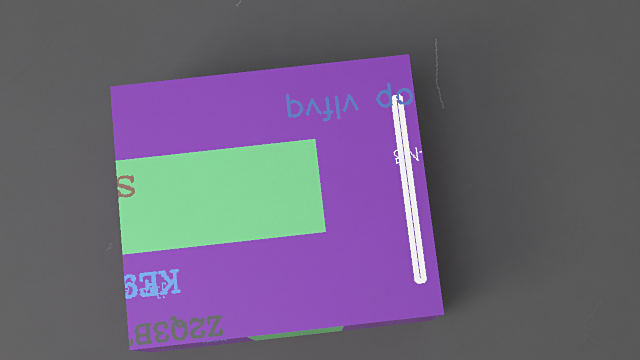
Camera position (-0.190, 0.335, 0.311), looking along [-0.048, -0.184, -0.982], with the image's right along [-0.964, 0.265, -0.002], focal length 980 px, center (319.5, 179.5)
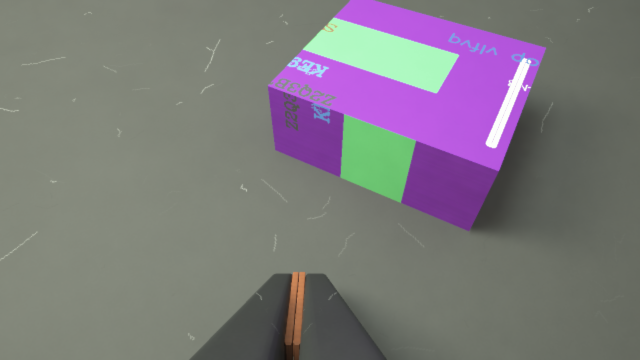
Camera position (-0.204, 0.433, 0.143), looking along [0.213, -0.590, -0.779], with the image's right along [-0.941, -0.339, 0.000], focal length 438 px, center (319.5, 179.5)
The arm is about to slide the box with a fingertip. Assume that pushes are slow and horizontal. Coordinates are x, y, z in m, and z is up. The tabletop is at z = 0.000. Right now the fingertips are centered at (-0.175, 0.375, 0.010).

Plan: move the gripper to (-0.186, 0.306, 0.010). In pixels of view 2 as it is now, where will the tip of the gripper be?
(383, 145)

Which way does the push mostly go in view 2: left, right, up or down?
up

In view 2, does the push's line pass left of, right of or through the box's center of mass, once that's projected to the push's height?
Through it

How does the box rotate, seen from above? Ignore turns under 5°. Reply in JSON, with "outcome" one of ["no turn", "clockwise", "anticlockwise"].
{"outcome": "no turn"}

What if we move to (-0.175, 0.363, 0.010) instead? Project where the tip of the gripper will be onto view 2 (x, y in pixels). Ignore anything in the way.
(311, 252)

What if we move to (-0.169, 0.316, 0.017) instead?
(337, 138)

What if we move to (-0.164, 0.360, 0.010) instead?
(284, 234)
